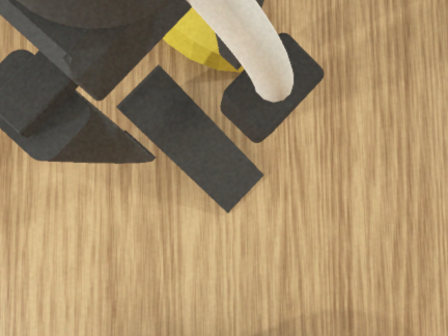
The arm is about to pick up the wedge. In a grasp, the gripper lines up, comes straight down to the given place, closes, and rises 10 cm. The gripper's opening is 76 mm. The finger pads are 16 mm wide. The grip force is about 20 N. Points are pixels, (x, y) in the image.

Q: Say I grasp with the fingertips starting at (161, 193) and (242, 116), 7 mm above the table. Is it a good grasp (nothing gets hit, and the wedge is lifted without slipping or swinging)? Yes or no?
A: Yes
